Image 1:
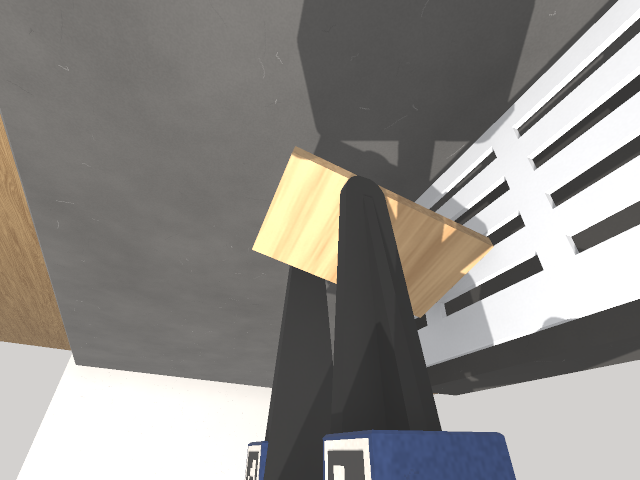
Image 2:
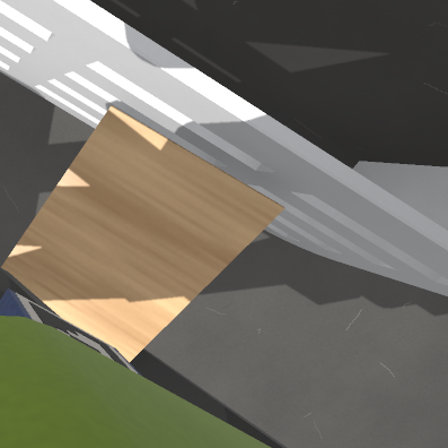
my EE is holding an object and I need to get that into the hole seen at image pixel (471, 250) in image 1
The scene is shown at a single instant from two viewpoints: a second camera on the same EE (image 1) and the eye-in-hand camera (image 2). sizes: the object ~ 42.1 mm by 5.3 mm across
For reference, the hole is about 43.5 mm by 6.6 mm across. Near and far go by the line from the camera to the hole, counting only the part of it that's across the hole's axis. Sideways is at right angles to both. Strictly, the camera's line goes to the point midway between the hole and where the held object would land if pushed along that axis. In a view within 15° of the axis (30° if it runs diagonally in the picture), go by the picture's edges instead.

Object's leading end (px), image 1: (452, 281)
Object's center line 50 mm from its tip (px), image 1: (334, 229)
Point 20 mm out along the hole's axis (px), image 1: (427, 238)
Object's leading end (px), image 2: (194, 154)
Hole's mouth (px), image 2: (146, 120)
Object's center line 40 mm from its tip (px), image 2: (80, 292)
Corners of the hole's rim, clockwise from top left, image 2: (64, 74), (72, 70), (229, 167), (212, 165)
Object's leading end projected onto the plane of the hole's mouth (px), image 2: (202, 143)
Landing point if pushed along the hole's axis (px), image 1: (457, 282)
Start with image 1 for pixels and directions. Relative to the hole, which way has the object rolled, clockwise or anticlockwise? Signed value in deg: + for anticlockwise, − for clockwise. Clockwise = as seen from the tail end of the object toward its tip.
16
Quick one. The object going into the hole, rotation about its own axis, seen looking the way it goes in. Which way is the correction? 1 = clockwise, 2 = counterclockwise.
1
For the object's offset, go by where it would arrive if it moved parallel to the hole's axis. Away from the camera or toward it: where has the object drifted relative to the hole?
Away from it
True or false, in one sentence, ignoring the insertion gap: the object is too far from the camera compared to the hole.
True, it is too far from the camera.
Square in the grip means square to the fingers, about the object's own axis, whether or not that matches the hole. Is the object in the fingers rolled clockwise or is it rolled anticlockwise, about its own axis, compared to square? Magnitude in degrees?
Anticlockwise, 16 deg
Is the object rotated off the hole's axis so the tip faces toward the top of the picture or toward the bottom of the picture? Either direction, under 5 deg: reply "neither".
Down
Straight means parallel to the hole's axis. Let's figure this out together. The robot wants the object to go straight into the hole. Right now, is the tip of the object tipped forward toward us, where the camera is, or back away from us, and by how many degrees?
Forward toward us, 8 degrees.
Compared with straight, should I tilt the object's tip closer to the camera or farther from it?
Farther from the camera.
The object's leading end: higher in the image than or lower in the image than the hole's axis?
Lower
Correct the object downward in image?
No
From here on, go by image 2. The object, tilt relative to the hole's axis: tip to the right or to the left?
Right
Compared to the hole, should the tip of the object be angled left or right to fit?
Left.
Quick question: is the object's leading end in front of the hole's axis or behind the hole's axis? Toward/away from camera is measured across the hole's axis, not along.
In front
